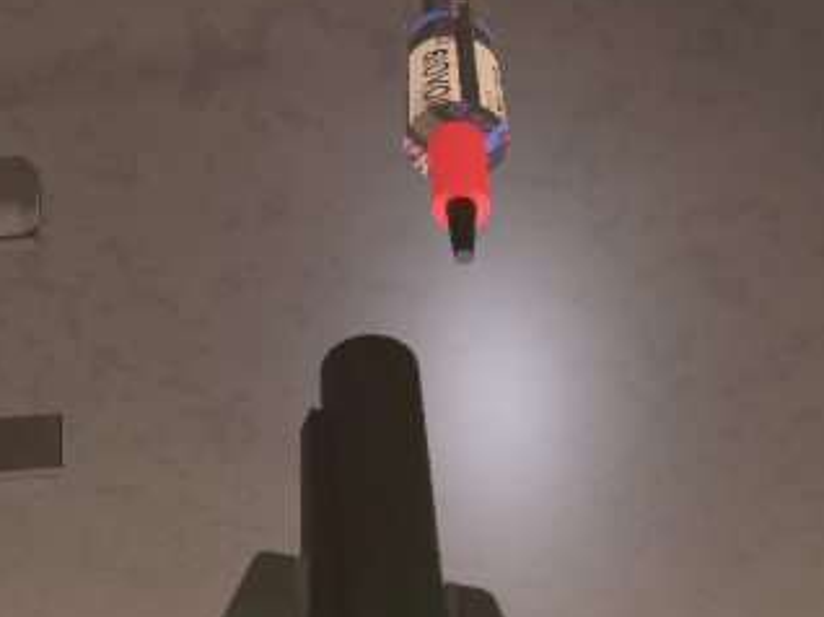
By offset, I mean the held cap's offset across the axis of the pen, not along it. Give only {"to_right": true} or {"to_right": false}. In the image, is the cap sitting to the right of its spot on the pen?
{"to_right": false}
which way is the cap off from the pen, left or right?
left
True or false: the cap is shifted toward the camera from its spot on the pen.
False
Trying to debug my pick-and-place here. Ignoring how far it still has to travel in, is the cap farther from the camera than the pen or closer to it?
Farther
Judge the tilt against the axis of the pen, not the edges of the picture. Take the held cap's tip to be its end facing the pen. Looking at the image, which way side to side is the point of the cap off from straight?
Left
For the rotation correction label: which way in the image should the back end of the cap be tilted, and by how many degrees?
Left, 4°
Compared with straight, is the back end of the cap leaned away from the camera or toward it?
Toward the camera
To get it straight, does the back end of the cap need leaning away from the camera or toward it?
Away from the camera
